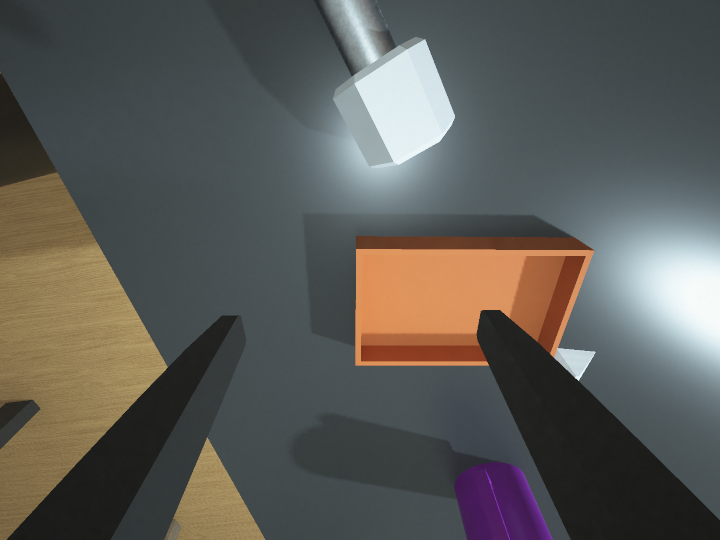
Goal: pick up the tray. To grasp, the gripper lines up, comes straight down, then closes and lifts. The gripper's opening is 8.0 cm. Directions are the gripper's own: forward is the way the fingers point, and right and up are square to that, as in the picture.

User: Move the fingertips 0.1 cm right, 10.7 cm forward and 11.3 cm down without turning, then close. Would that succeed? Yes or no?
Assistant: No

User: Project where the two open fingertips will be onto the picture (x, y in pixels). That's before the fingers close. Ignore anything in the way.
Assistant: [312, 358] and [414, 356]

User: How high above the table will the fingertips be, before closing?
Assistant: 0.8 cm

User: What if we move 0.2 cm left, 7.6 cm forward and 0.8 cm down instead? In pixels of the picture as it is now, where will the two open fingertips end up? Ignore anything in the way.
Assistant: [283, 254] and [428, 251]

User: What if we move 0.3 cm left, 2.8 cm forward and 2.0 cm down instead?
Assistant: [264, 323] and [444, 320]

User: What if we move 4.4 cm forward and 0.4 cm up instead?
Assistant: [271, 260] and [447, 256]

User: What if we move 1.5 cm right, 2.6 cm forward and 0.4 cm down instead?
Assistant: [298, 295] and [492, 291]

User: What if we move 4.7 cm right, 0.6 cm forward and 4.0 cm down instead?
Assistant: [378, 393] and [572, 389]

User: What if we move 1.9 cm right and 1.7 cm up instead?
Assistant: [292, 282] and [545, 277]

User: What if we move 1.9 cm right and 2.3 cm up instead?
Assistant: [291, 267] and [550, 261]
